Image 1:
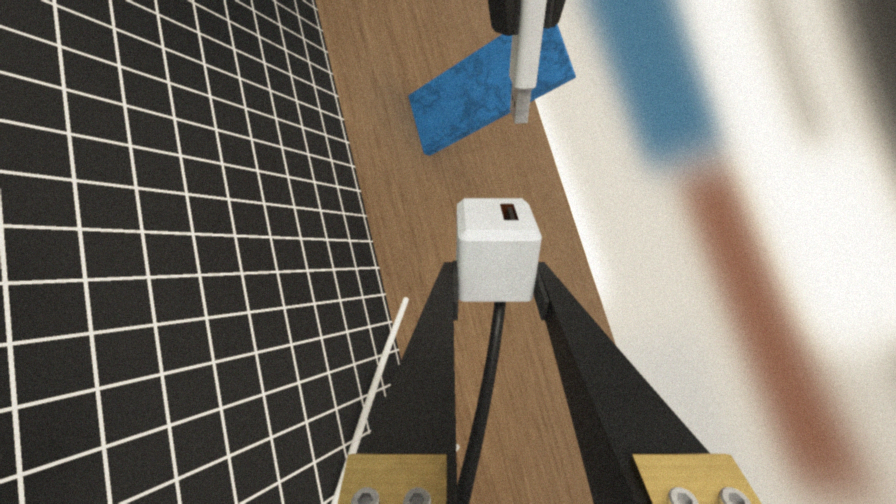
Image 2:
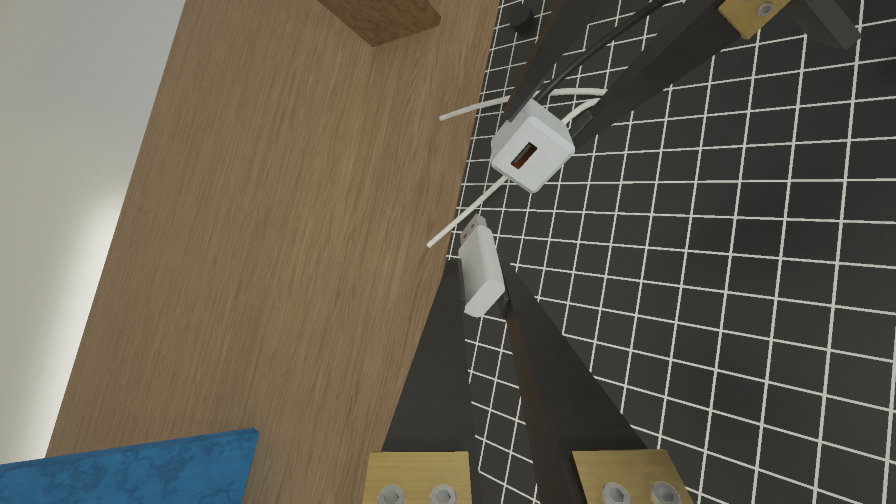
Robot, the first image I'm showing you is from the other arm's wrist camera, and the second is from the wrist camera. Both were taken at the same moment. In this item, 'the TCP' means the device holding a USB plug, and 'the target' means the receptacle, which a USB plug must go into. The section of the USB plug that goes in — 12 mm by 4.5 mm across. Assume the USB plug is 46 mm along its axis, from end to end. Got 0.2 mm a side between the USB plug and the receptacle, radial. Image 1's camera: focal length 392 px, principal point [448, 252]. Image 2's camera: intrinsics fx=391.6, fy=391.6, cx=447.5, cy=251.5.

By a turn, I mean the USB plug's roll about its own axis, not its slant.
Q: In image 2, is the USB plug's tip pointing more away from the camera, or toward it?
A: Away
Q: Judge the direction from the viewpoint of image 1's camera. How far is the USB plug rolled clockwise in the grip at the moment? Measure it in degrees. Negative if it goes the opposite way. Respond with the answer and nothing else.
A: 31
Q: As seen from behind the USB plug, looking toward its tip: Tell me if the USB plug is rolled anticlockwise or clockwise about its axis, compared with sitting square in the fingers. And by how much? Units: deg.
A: Clockwise, 31°
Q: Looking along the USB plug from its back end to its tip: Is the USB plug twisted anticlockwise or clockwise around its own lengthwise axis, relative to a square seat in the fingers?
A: Clockwise
